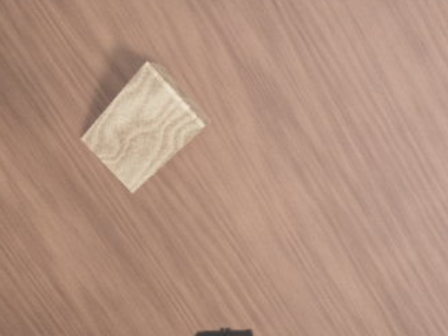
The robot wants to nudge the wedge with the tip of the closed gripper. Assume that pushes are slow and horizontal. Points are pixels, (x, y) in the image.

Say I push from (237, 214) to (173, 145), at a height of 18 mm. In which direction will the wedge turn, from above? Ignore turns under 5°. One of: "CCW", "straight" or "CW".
straight
